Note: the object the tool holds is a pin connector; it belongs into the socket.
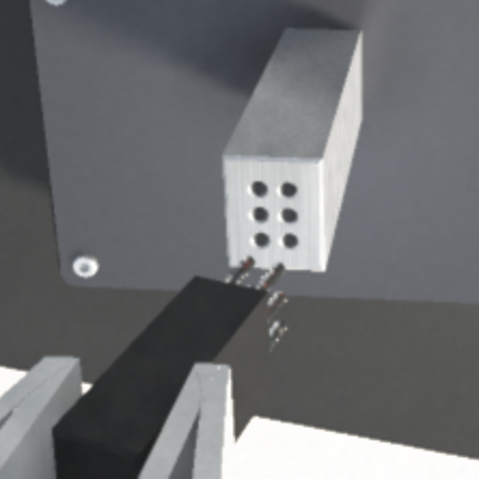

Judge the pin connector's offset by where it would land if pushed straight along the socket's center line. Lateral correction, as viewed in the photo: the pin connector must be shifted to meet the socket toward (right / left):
Left
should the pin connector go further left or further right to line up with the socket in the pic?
further left
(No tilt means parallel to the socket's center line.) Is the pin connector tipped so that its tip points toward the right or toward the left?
Its tip points toward the right.
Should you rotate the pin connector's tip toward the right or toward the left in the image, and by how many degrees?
Toward the left, 15°
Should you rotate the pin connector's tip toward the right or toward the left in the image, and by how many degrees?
Toward the left, 15°
